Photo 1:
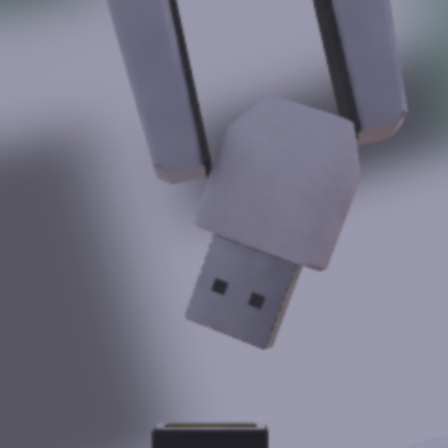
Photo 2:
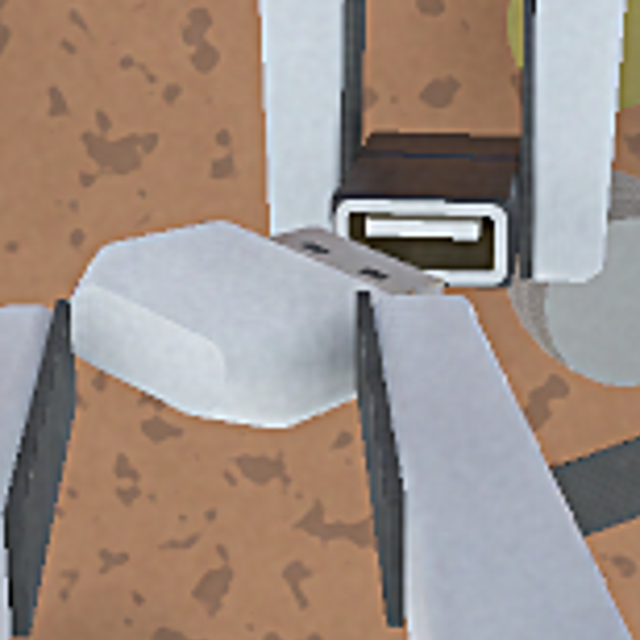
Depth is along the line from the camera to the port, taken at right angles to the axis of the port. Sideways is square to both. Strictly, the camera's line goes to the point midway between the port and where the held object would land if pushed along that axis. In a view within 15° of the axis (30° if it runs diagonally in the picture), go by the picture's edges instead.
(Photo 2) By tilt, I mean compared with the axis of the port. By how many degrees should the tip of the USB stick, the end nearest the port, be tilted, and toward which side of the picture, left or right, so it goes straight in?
21° to the left

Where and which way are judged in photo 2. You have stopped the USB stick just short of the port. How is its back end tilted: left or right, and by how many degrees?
Left, 21°

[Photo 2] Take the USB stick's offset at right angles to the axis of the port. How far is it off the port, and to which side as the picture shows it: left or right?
3 mm to the left

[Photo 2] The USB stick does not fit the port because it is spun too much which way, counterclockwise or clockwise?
clockwise

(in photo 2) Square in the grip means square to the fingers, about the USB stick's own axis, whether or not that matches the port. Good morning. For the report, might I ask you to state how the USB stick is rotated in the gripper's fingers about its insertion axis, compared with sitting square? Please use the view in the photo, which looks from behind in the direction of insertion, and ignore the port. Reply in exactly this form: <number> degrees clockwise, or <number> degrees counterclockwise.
19 degrees clockwise

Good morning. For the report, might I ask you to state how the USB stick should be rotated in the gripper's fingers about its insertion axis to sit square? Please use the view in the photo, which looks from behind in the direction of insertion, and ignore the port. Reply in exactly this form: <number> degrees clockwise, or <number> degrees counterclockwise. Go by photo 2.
19 degrees counterclockwise
